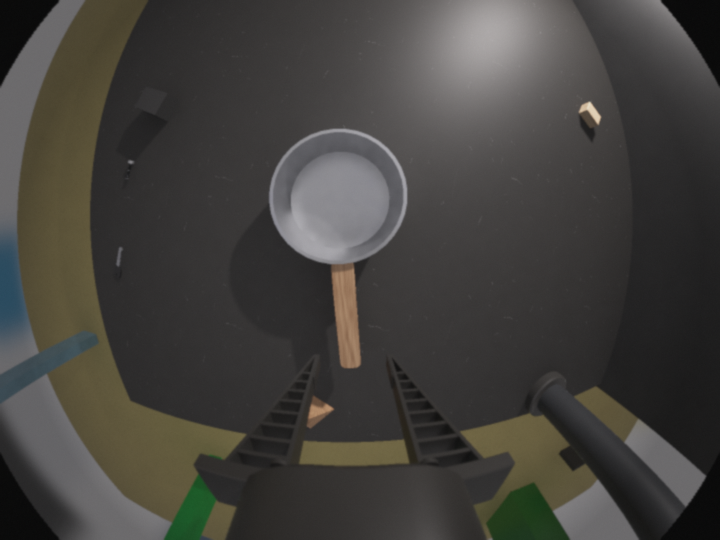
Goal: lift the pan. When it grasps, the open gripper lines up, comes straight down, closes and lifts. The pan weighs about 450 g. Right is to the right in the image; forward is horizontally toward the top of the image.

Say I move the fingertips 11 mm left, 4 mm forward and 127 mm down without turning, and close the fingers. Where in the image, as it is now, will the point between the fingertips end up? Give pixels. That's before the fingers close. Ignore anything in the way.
(342, 295)

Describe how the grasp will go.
It swings in the fingers, since they grip too far from its center of mass.
